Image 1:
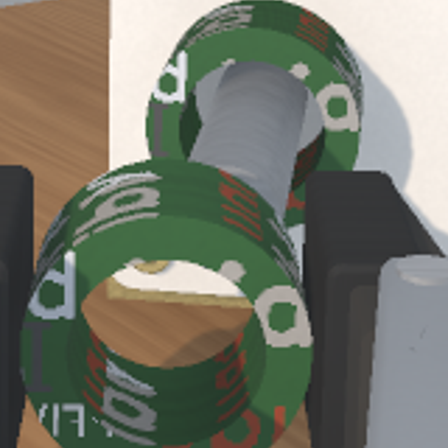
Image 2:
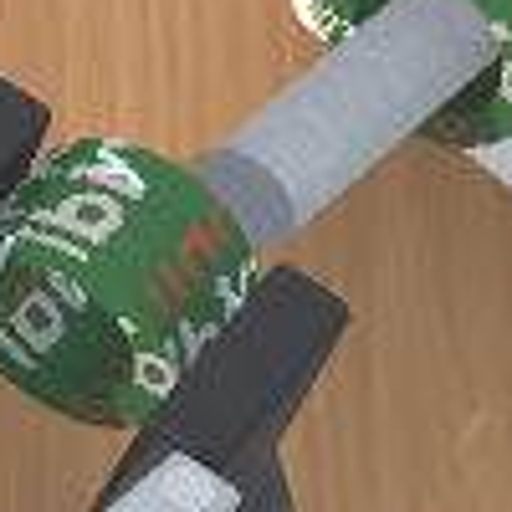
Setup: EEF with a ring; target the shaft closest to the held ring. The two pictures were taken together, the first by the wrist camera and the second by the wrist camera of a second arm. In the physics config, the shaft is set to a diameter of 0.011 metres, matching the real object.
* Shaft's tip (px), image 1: x=225, y=219
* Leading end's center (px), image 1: x=167, y=283
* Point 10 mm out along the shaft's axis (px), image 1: x=213, y=260
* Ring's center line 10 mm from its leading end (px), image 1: x=166, y=330
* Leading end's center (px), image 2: x=143, y=235
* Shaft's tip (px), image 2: x=246, y=197
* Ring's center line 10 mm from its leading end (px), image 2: x=86, y=302
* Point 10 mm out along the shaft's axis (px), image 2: x=177, y=255
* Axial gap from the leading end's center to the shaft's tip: 8 mm
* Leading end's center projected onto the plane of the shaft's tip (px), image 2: x=201, y=186
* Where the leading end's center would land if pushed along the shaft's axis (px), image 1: x=180, y=248
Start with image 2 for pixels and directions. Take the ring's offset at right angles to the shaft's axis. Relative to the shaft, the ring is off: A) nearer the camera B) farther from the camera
B
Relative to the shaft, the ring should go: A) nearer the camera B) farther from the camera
A
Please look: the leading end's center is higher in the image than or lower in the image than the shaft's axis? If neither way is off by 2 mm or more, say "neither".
Higher
